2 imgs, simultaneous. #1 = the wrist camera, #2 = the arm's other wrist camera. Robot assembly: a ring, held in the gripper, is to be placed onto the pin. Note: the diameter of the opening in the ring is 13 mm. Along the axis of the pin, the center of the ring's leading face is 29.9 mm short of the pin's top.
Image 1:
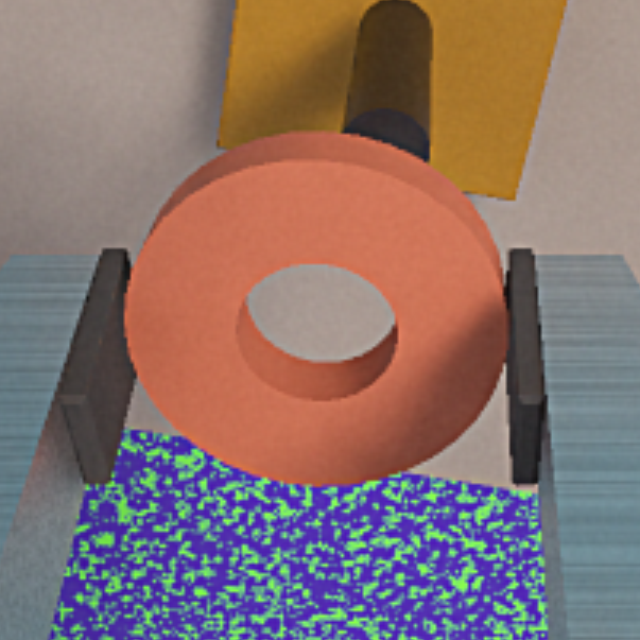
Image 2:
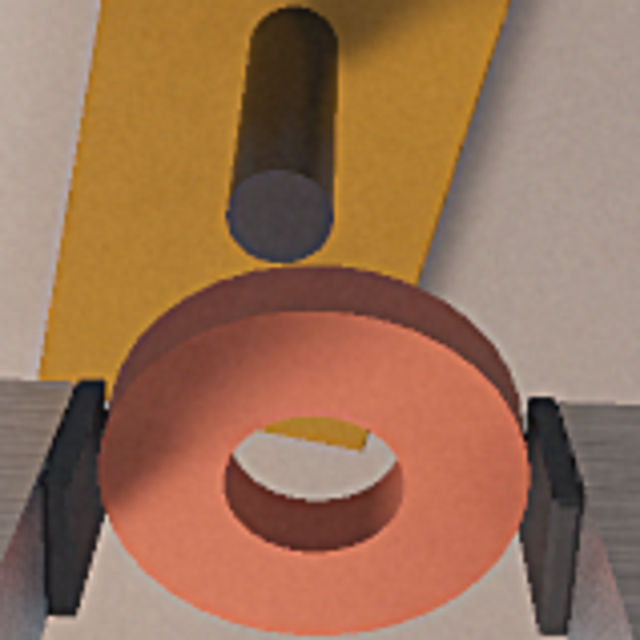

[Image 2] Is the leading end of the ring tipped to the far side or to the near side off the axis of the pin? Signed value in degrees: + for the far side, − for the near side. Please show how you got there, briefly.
If it were straight, the ring would be seen about 38° from end-on
It's seen about 40° from end-on
Its rear end leans 40 - 38 = 2° to the far side, so its leading end points to the near side
So: -2
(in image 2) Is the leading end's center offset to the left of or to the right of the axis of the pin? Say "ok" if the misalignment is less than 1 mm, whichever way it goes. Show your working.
Leading end at [315, 434], pin at [279, 218]
Gap along the axis ≈ 29.9 mm
Pushed straight on, it lands at [324, 226]
Its miss has a component of 44.9 px right
Scale that way ≈ 11.17 px/mm
Offset = 44.9 / 11.17 = 4.0 mm
So: right
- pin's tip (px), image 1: [384, 150]
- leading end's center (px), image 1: [323, 297]
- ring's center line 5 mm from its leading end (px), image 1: [317, 329]
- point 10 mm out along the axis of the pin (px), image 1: [380, 194]
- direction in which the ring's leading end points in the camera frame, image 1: [0.00, -0.45, 0.90]
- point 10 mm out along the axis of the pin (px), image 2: [274, 279]
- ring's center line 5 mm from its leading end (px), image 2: [314, 479]
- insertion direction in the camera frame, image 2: [0.01, -0.59, 0.81]
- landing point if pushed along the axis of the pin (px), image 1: [346, 144]
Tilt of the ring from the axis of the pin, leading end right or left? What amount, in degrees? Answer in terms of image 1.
0°
